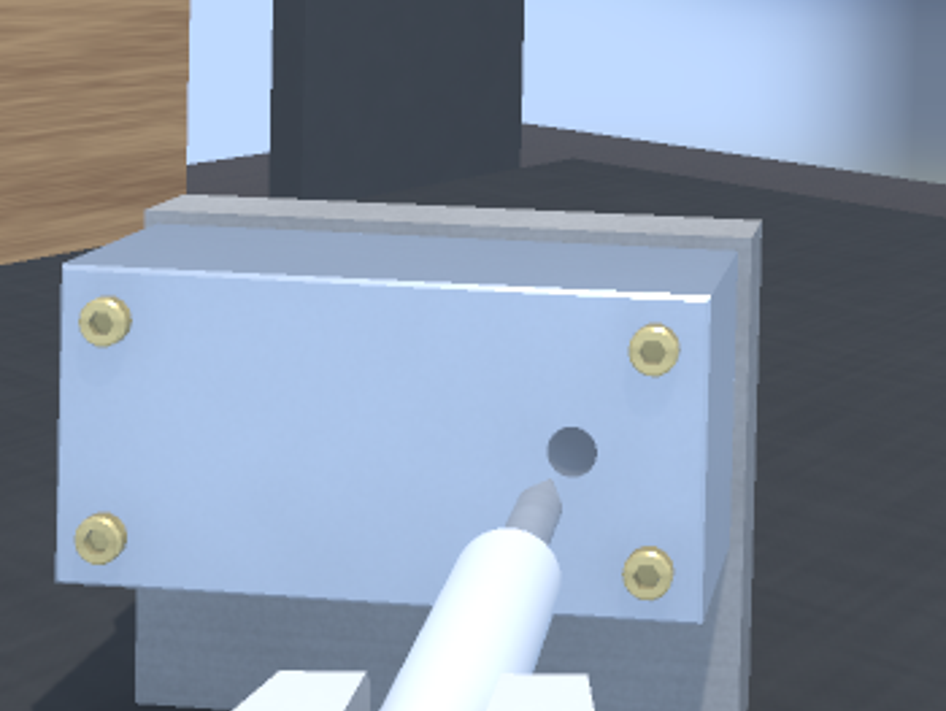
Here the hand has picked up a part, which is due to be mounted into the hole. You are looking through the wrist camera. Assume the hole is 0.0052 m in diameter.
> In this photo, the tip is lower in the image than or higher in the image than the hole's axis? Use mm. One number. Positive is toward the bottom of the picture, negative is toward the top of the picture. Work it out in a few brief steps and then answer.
Tip at (550, 482), hole at (571, 452)
Gap along the axis ≈ 1.8 mm
Pushed straight in, it lands at (554, 475)
Its miss has a component of 24.4 px toward the bottom of the picture
Scale that way ≈ 9.68 px/mm
Offset = 24.4 / 9.68 = 2.5 mm
Answer: 2.5
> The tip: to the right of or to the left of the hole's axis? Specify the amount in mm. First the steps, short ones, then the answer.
Tip at (550, 482), hole at (571, 452)
Gap along the axis ≈ 1.8 mm
Pushed straight in, it lands at (554, 475)
Its miss has a component of 17.6 px to the left
Scale that way ≈ 9.57 px/mm
Offset = 17.6 / 9.57 = 1.8 mm
Answer: 1.8 mm left
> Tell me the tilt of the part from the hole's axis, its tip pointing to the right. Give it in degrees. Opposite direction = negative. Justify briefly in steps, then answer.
Tip at (550, 482)
30 mm back along its center line: (492, 616)
If it were straight, that would be at (459, 614)
The difference has a component of 32.1 px to the right
At about 11.76 px/mm, that's 32.1 / 11.76 = 2.7 mm
Its back end leans asin(2.7 / 30) = 5° that way, so its tip points to the left
Answer: -5
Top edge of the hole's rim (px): (571, 426)
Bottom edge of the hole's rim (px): (572, 477)
